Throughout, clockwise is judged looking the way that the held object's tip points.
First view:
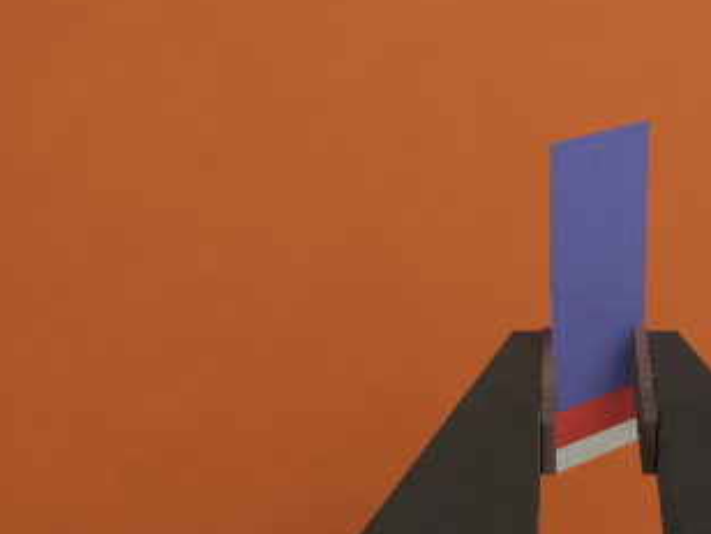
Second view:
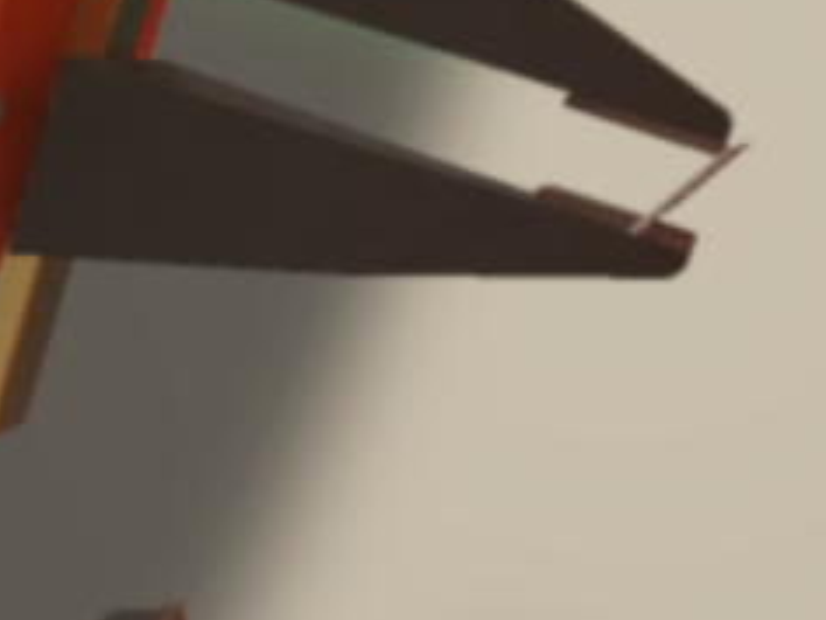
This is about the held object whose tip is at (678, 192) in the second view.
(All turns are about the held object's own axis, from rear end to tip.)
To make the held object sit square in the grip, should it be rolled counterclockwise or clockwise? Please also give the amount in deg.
32° clockwise

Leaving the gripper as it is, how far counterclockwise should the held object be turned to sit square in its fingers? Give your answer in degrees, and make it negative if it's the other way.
-32
